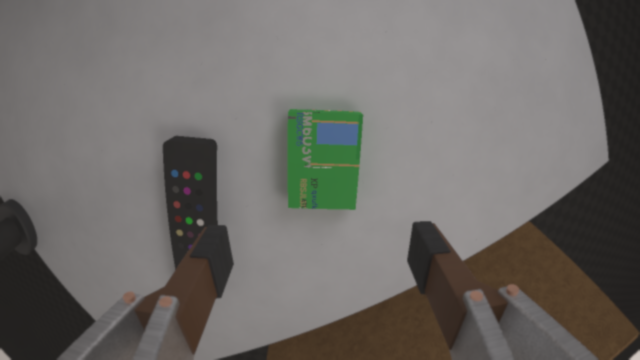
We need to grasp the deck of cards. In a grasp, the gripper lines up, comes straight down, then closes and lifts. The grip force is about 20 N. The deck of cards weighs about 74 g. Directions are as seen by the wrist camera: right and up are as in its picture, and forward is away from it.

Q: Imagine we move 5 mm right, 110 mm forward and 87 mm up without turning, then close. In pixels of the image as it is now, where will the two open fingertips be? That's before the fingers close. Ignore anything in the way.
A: (275, 113) and (376, 112)

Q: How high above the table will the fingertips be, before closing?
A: 10 mm

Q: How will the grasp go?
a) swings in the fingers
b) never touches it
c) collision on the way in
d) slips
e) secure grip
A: e

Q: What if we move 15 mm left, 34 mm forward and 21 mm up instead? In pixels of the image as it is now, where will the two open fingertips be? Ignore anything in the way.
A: (222, 196) and (368, 194)

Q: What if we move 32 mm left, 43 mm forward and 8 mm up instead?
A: (201, 216) and (336, 215)
